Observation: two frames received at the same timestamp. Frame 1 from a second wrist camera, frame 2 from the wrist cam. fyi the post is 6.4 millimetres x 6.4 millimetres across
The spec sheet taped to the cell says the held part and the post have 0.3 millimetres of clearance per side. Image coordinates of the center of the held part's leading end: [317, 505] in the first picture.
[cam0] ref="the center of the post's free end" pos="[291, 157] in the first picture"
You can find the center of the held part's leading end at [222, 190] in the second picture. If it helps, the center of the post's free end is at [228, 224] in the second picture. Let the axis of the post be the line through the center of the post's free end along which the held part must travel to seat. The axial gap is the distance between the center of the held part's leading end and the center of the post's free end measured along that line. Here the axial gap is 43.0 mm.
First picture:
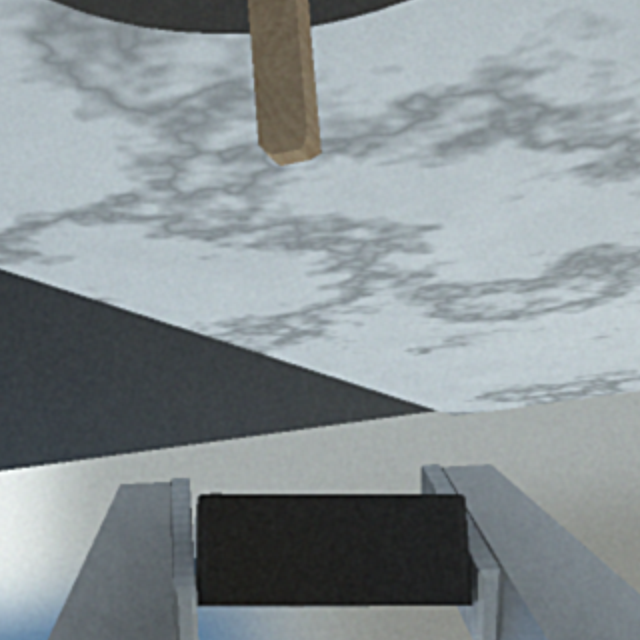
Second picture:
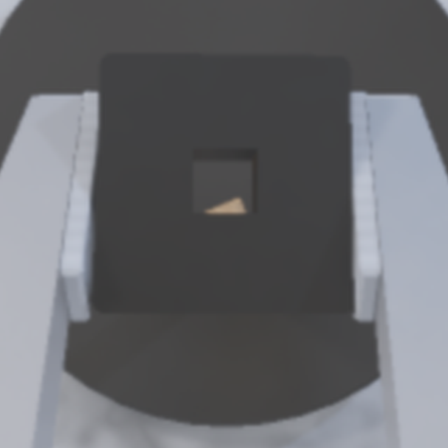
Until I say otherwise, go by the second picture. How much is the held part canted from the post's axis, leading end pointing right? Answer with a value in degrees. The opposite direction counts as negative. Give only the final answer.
-3
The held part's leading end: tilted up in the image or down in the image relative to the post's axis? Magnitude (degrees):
1° up
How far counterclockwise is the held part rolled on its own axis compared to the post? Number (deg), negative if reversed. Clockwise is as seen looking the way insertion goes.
-23
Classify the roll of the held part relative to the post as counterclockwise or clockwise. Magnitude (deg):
23° clockwise
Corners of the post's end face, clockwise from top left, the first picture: [270, 155], [301, 148], [311, 160], [280, 166]
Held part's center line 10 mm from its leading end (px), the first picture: [320, 596]
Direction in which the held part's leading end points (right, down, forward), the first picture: [0.00, -0.96, 0.29]
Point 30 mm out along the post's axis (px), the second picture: [223, 204]
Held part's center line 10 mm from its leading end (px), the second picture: [224, 181]
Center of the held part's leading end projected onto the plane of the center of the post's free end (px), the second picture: [228, 223]
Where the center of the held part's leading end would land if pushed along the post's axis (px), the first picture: [290, 158]
